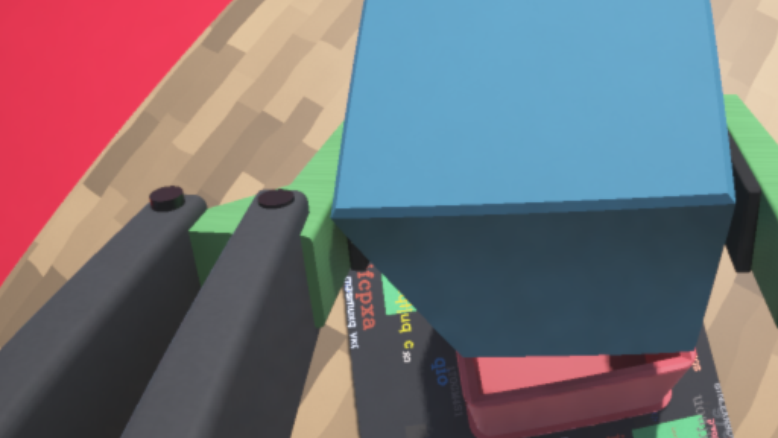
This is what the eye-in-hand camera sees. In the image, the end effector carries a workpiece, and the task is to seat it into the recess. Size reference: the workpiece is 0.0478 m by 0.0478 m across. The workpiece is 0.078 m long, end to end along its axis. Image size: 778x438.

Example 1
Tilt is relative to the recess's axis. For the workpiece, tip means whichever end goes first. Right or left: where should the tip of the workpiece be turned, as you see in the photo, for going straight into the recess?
left

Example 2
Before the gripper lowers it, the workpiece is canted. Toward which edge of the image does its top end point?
Left

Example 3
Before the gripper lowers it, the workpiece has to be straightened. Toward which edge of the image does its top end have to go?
Right

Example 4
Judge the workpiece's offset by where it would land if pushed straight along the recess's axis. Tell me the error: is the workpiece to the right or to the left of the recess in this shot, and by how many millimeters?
To the right, 2.6 millimeters

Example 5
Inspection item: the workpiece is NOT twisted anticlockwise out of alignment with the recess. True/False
True

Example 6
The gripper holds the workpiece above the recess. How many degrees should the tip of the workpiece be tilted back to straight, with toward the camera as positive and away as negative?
+2°

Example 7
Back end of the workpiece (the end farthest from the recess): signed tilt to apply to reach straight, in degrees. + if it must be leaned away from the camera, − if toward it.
2°

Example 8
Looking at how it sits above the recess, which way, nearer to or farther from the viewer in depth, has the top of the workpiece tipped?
Toward the viewer
